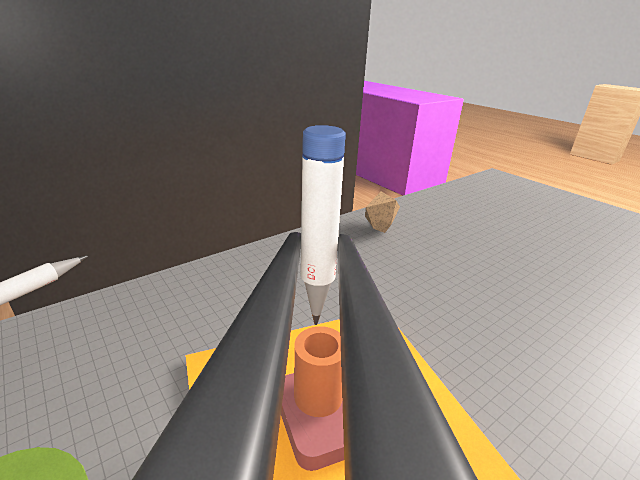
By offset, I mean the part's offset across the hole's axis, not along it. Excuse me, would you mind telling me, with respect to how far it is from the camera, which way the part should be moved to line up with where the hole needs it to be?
Nearer the camera
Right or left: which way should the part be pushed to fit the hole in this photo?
It should be pushed to the right.
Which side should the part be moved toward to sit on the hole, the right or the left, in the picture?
right
